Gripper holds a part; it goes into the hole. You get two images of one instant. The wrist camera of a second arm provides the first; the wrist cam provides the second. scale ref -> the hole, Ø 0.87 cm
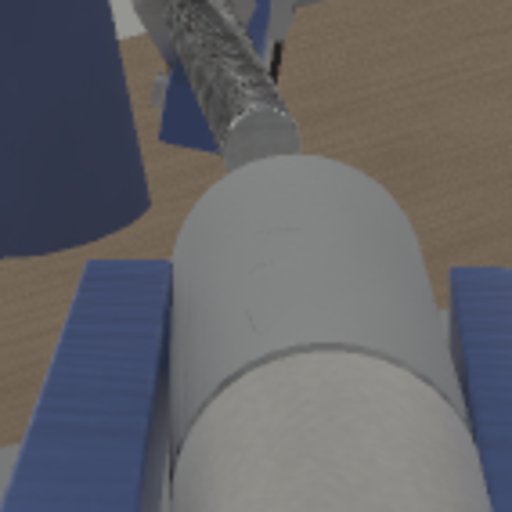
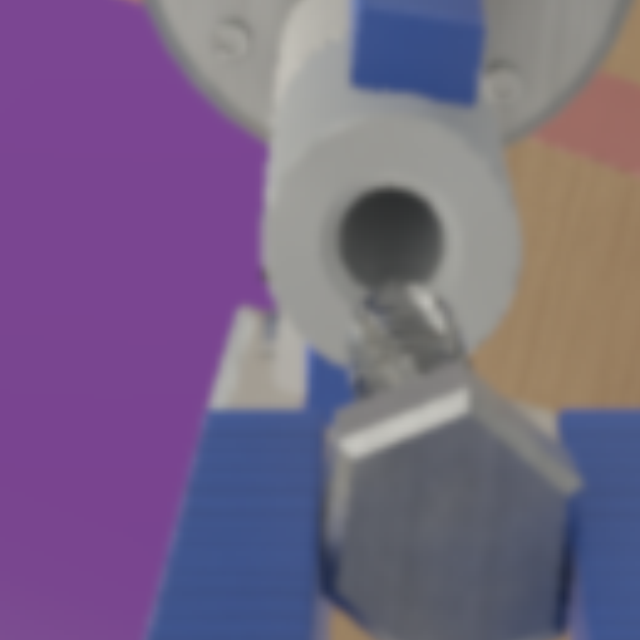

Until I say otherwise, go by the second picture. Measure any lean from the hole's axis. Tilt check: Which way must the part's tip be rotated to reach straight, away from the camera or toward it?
The tip must be rotated 8° toward the camera.
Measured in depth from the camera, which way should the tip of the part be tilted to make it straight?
Toward the camera
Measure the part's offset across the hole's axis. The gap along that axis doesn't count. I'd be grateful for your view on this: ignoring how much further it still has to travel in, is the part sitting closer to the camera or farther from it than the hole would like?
closer
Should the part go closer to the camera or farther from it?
Farther
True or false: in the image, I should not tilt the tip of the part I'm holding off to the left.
True
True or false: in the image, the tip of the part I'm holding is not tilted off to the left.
False
